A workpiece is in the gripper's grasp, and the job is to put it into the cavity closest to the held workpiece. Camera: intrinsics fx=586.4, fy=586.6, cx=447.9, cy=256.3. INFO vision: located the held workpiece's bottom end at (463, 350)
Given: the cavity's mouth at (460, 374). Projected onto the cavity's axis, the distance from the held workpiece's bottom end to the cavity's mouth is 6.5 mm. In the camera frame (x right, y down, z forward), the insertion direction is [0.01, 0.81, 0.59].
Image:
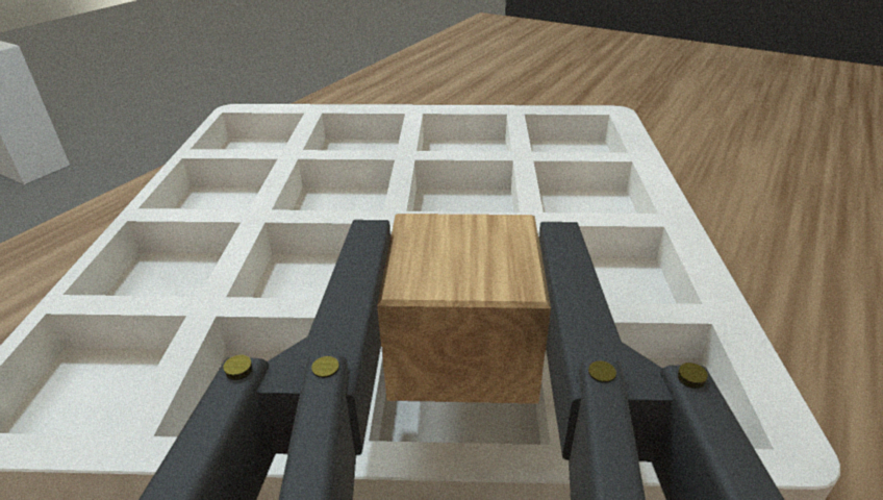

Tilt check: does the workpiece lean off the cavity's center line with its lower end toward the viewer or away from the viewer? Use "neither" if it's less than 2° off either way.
neither
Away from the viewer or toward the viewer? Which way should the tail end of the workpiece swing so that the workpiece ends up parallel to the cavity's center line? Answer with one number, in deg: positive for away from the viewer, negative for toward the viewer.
0
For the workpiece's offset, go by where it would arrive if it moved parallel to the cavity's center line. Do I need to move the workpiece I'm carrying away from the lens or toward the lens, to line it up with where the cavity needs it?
I need to move it toward the lens.
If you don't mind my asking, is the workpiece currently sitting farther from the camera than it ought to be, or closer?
farther
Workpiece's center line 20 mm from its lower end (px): (463, 292)
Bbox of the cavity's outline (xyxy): [368, 318, 550, 444]
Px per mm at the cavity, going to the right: 3.7
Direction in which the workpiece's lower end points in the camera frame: [0.01, 0.81, 0.59]
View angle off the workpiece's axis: 45°
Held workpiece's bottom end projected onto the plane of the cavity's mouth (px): (462, 367)
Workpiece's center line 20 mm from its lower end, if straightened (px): (463, 292)
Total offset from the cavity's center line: 3 mm
